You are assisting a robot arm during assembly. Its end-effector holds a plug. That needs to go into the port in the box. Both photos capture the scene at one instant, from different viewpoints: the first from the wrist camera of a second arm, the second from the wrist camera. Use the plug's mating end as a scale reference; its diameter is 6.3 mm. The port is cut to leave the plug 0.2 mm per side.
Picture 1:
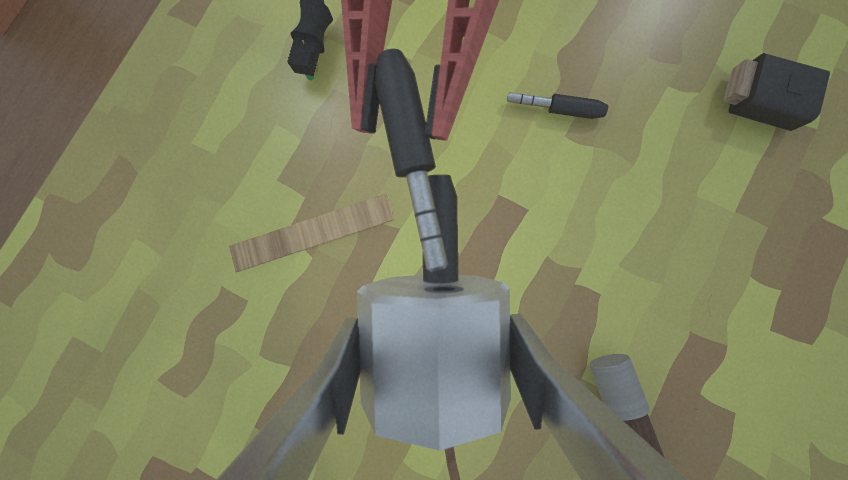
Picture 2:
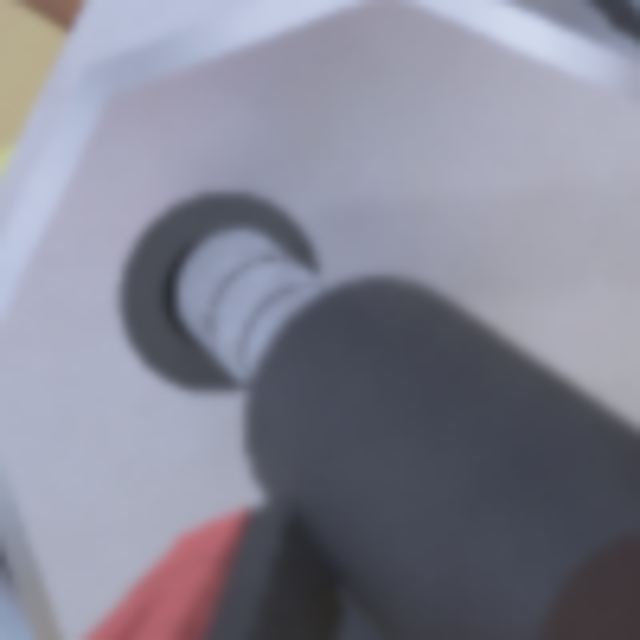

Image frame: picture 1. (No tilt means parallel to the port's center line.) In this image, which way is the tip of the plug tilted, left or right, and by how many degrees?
Right, 12 degrees
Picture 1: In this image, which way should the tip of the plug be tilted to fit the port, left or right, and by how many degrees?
Left, 12 degrees
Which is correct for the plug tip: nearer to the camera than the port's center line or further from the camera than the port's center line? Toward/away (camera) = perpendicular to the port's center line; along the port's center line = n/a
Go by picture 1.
nearer
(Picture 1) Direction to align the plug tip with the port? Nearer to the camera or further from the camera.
further
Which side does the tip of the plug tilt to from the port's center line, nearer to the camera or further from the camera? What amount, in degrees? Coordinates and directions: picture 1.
nearer, 5 degrees
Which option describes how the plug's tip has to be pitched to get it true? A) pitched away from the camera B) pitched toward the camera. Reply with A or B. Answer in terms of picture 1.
A
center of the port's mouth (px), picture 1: (443, 289)
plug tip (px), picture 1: (437, 269)
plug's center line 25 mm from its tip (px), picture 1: (419, 187)
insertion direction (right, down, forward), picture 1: [0.02, 1.00, 0.05]
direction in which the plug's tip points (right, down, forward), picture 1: [0.22, 0.98, -0.04]
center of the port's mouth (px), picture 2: (220, 292)
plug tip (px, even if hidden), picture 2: (230, 285)
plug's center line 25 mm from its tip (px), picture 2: (343, 385)
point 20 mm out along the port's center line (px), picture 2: (224, 400)
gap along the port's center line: 6 mm
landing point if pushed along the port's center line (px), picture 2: (228, 256)
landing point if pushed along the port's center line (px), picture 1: (438, 290)
